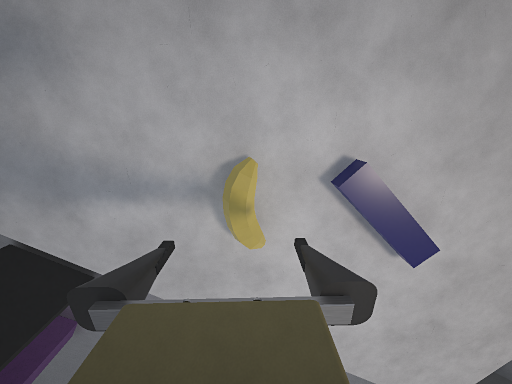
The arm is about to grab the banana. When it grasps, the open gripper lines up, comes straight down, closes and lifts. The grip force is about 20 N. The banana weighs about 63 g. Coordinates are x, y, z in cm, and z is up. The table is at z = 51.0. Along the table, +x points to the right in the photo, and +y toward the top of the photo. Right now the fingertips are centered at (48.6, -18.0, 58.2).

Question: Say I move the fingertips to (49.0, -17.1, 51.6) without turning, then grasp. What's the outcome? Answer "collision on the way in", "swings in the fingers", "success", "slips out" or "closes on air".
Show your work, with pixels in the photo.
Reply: Open fingertips: (199, 203) and (285, 202)
Their height above the table: 0.6 cm
Way in: clear.
The fingers overlap it by 2.4 cm from their tips.
Width at the pads: 3.3 cm
Once gripped, the pads press on it head-on.
Weight: about 63 g
Center of mass: (243, 210), 0.7 cm horizontally from the middle of where it's gripped
The pads can hold that.
Answer: success

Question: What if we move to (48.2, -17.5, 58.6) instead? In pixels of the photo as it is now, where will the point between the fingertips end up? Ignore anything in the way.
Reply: (228, 240)

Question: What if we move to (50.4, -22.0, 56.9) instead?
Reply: (255, 270)

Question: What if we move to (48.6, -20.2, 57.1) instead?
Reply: (236, 256)

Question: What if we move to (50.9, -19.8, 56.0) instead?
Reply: (261, 246)

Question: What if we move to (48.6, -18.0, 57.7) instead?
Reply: (235, 239)

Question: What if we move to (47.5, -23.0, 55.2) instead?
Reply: (228, 267)

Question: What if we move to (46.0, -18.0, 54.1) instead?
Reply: (212, 220)
